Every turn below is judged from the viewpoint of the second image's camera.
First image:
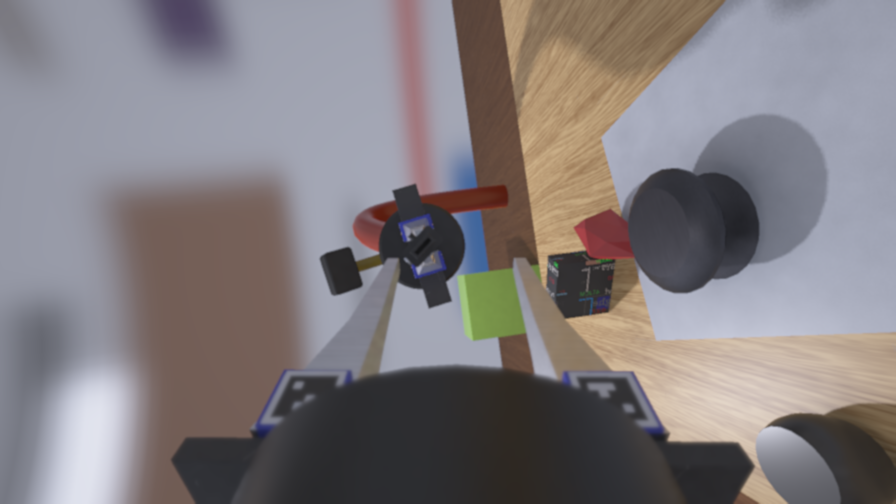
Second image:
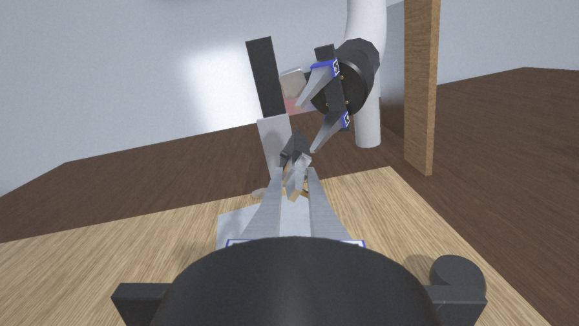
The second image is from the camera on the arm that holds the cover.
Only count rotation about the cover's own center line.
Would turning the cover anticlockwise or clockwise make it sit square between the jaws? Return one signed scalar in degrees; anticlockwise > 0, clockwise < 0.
30
